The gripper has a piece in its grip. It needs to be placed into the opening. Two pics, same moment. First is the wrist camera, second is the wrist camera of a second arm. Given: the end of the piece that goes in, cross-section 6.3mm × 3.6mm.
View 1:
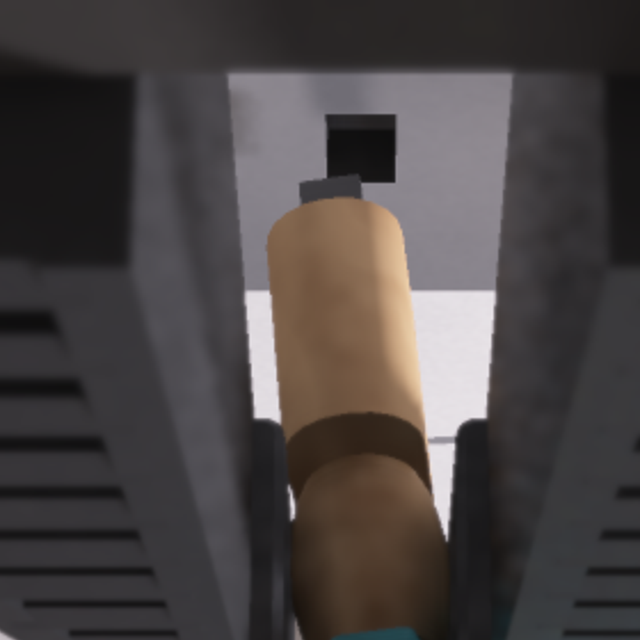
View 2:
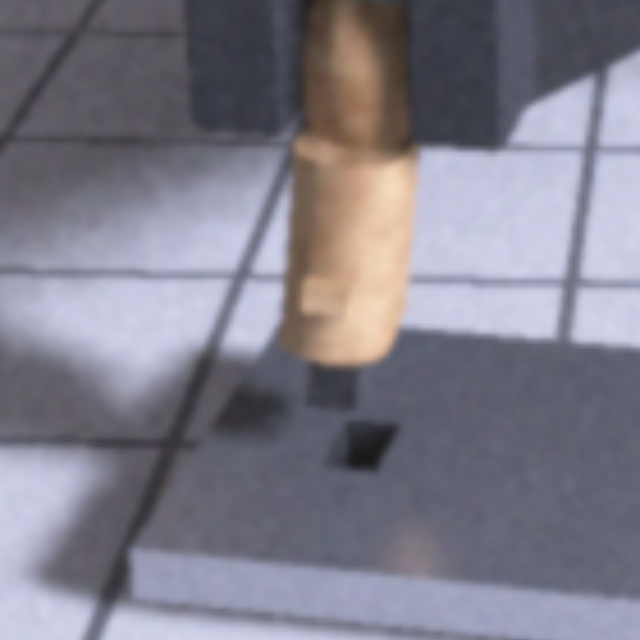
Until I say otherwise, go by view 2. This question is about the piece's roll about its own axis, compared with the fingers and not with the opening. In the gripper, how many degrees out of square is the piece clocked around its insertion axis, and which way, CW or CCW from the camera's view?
6° CCW
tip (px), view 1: [335, 211]
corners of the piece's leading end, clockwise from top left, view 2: [321, 373], [370, 379], [355, 413], [305, 406]

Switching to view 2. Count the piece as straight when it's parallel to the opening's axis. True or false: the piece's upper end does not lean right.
false

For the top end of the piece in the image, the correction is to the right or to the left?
left
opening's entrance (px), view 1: [361, 149]
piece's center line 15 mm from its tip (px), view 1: [355, 420]
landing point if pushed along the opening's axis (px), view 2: [340, 444]
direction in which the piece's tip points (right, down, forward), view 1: [-0.08, -0.91, 0.40]

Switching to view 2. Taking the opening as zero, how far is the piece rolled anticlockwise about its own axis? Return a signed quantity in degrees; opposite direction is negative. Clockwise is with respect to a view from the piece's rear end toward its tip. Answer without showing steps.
6

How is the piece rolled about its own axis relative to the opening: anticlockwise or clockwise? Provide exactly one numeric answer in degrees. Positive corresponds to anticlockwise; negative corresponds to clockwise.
6
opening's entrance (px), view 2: [361, 445]
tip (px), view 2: [338, 392]
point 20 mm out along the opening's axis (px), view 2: [351, 193]
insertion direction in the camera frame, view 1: [0.00, -0.96, 0.29]
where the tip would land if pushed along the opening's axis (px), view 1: [335, 151]
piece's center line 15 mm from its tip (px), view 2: [354, 196]

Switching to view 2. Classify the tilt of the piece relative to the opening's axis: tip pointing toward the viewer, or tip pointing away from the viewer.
toward

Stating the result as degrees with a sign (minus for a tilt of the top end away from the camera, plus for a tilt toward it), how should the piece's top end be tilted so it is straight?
+5°
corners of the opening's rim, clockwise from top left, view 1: [324, 114], [396, 114], [395, 182], [327, 182]

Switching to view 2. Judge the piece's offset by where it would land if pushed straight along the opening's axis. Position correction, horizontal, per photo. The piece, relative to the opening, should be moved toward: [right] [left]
Right

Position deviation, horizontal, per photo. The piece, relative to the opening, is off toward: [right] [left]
Left

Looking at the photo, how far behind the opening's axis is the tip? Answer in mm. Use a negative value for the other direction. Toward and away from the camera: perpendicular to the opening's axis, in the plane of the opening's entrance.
0

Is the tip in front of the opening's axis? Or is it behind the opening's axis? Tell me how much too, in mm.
0 mm
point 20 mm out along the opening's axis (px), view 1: [360, 449]
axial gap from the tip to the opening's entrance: 4 mm

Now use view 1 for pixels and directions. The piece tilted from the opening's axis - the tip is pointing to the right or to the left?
left

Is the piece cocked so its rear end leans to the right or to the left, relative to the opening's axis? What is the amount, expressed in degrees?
5° right
